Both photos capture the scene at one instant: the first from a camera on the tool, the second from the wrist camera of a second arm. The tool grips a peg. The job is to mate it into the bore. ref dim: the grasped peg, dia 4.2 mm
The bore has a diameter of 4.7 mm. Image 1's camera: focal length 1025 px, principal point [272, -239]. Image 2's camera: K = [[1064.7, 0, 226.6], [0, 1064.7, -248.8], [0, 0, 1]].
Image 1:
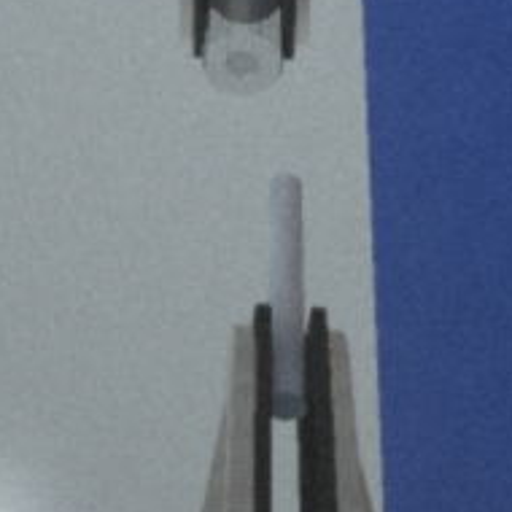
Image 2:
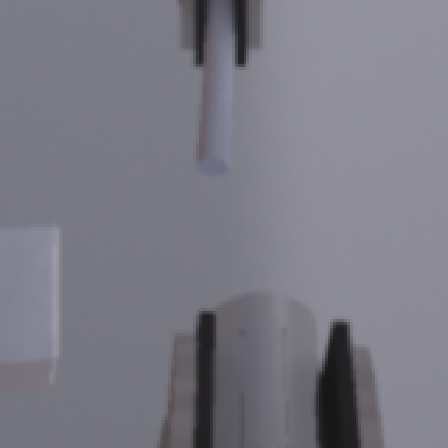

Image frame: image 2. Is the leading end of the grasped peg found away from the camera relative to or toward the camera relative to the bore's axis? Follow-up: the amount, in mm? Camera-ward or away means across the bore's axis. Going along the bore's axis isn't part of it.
0 mm
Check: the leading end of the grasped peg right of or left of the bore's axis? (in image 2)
left
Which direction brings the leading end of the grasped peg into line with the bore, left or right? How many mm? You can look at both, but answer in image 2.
right, 6 mm
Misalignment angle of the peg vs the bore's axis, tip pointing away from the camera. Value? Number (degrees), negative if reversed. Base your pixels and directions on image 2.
5.8
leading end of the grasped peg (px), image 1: [285, 185]
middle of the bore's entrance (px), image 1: [243, 65]
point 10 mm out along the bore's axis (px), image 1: [241, 116]
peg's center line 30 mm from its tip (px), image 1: [285, 402]
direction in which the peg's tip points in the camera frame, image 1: [0.01, -0.36, 0.93]
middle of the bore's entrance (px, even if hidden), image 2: [262, 325]
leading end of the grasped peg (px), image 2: [212, 166]
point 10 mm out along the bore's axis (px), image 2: [261, 245]
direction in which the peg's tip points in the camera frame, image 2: [-0.04, 0.58, -0.82]
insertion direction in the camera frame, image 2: [-0.01, 0.49, -0.87]
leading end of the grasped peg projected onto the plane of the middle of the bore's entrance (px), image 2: [207, 325]
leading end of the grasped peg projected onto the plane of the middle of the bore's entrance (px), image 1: [284, 68]
